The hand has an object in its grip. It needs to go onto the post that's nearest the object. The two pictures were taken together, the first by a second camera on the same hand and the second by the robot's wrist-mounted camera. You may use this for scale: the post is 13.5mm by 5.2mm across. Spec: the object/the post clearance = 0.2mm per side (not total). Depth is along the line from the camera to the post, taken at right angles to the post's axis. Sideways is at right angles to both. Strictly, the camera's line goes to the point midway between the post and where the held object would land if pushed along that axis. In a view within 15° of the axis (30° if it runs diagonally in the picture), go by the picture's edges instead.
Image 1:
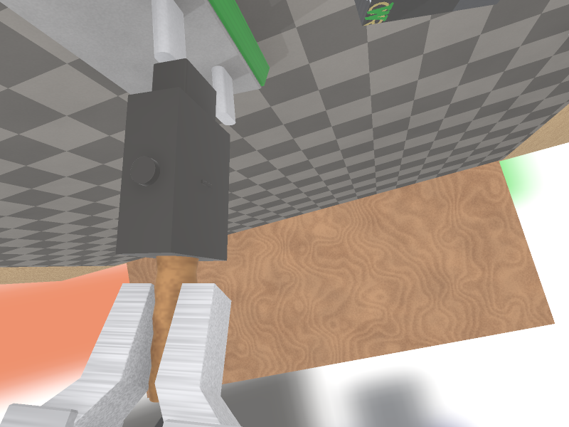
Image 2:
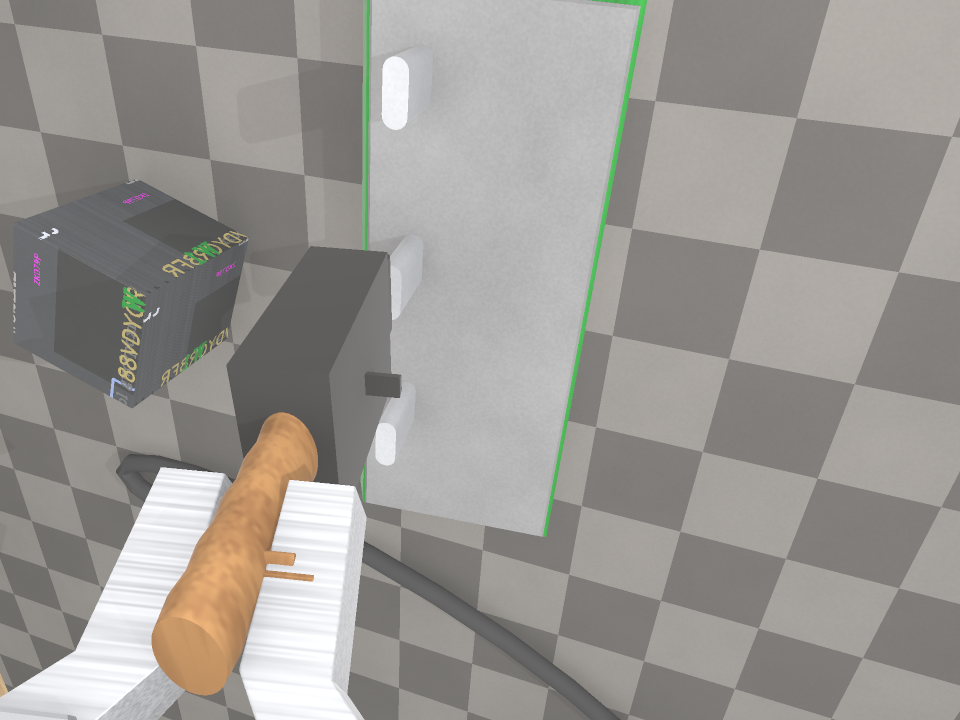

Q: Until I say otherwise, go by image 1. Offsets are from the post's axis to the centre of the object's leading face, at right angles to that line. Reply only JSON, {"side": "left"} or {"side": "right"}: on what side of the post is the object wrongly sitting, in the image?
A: {"side": "right"}
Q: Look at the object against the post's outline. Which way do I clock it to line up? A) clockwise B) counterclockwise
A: A
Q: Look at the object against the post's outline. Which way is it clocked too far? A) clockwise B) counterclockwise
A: B
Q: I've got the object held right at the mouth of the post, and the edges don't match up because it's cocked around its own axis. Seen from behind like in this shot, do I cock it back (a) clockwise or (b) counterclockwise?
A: a
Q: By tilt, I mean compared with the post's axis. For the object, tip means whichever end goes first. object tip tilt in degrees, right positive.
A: 6
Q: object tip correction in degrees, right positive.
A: -6
